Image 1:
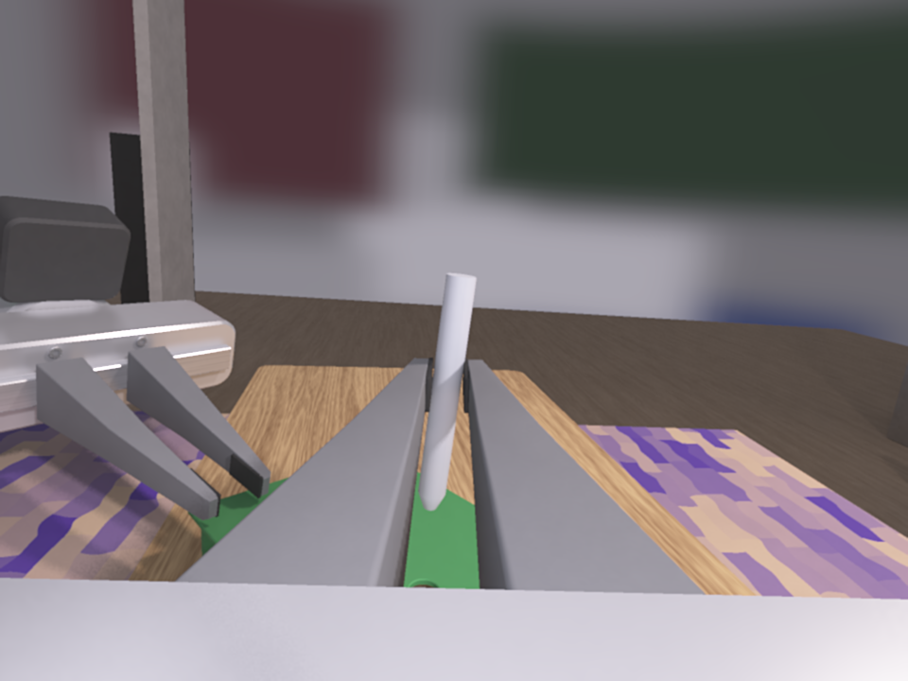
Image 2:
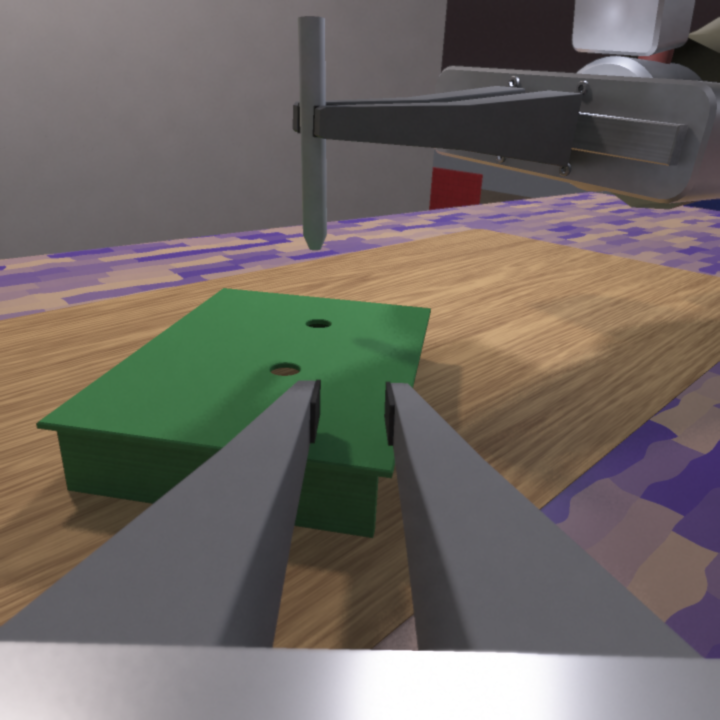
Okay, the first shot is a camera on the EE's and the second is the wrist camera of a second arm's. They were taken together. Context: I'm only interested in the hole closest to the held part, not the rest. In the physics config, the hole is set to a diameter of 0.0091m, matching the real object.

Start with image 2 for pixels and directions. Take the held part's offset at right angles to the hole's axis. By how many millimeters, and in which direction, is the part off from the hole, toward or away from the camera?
1 mm toward the camera
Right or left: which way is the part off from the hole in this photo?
It's off to the left.
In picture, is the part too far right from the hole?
No
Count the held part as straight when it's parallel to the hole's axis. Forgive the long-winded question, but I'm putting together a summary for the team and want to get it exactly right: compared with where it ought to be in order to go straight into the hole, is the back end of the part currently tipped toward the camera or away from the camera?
Away
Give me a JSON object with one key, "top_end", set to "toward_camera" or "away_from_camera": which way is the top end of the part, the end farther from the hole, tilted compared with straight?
{"top_end": "away_from_camera"}
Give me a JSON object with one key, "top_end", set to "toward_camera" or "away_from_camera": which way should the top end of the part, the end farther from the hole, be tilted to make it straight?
{"top_end": "toward_camera"}
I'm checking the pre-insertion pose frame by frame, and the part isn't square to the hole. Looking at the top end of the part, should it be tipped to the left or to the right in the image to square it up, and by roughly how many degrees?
To the right, about 1.7°
